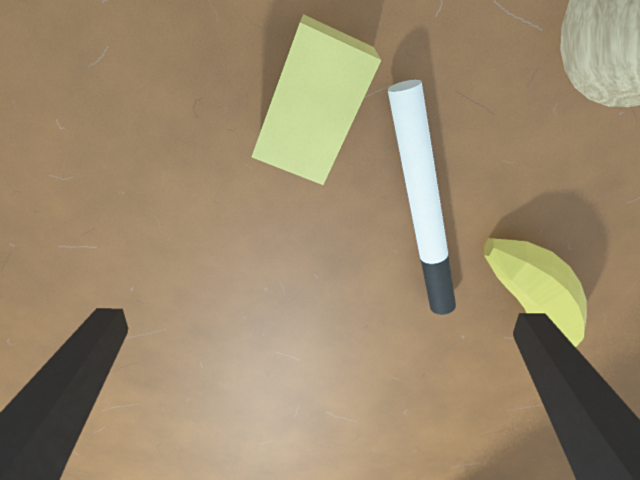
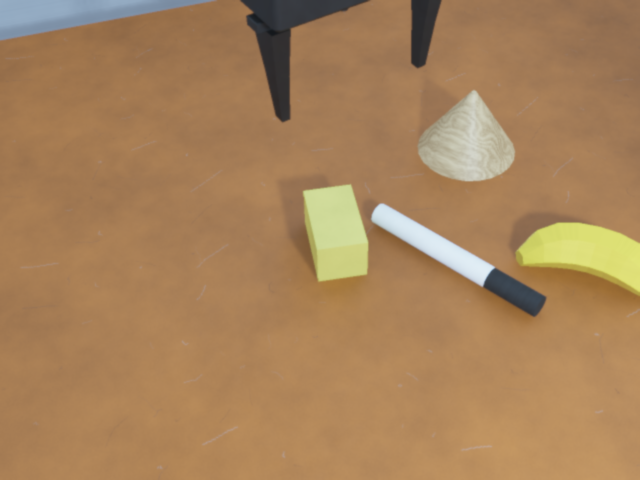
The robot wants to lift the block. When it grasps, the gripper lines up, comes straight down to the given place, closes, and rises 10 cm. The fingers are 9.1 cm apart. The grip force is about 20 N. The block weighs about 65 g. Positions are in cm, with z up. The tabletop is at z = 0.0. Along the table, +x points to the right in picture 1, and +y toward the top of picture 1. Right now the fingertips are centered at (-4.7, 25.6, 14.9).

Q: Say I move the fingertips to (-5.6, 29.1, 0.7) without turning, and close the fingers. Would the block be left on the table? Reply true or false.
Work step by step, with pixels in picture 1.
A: Open fingertips: (204, 52) and (401, 53)
Their height above the table: 0.7 cm
Way in: clear.
The fingers overlap it by 2.7 cm from their tips.
Width at the pads: 3.8 cm
Once gripped, the pads press on it about 5° from head-on.
Weight: about 65 g
Center of mass: (313, 101), 2.2 cm horizontally from the middle of where it's gripped
The pads can hold that.
Answer: false
